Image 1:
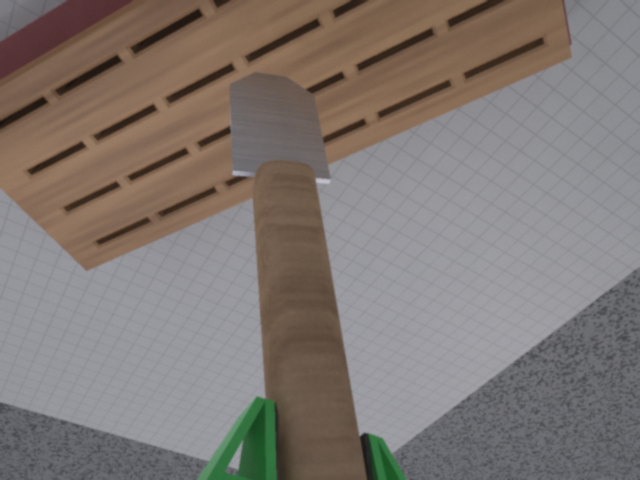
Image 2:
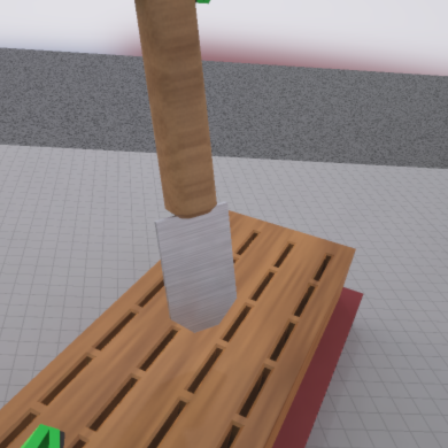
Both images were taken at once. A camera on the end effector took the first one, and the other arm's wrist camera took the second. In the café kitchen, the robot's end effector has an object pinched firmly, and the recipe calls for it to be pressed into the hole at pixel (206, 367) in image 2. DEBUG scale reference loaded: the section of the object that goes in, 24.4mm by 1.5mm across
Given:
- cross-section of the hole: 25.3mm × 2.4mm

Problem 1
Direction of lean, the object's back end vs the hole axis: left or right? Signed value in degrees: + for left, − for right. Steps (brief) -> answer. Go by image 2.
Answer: Tip at (206, 328)
50 mm back along its center line: (188, 187)
If it were straight, that would be at (230, 195)
The difference has a component of 43.7 px left
At about 3.39 px/mm, that's 43.7 / 3.39 = 12.9 mm
Its back end leans asin(12.9 / 50) = 15° that way, so its tip points right
So: +15
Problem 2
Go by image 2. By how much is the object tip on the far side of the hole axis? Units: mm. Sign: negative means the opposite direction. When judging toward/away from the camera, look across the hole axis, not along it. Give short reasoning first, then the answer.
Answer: Image 2: tip at (206, 328), hole at (206, 367)
Image 1: tip at (270, 75), hole at (282, 41)
Let g be the gap along the axis, d the offset away from image 2's camera, and s the offset to the right in image 2
s ≈ -2.4 mm
In image 2 it looks 12.8 mm out along the axis: 0.74 g + 0.68 d + 0.01 s = 12.8
In image 1 it looks -2.2 mm across the axis (right is positive): -0.62 d - 0.79 s = -2.2
Solving: g = 11.3 mm, d = 6.6 mm
So: +6.6
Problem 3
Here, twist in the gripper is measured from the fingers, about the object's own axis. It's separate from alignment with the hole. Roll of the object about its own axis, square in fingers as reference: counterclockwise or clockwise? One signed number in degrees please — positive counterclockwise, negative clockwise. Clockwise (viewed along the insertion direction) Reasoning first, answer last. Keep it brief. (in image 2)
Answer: Across its tip, its midline runs from (194, 332) to (218, 324)
Square in the fingers, that would run from (192, 330) to (219, 326)
So it's rolled about 17° counterclockwise
So: +17
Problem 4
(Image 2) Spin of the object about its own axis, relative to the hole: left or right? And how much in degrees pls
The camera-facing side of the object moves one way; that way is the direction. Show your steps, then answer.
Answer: Across its tip, its midline runs from (194, 332) to (218, 324)
Matched to the hole, that would run from (200, 335) to (211, 321)
So it's rolled about 39° left
So: 39 deg left
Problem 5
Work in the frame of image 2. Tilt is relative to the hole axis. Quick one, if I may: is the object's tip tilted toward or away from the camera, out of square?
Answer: Toward
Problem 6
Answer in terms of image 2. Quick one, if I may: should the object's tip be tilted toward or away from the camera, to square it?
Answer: Away
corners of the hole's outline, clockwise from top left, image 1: (244, 57), (317, 18), (321, 26), (248, 63)
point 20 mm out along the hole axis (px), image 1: (279, 64)
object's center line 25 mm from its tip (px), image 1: (277, 131)
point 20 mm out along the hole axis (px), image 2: (214, 321)
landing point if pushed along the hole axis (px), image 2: (201, 353)
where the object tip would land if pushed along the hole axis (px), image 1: (272, 62)
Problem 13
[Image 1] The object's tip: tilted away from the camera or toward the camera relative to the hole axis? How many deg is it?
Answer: 14 deg toward
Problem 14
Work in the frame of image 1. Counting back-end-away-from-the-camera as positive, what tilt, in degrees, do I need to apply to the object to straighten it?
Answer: -14 degrees
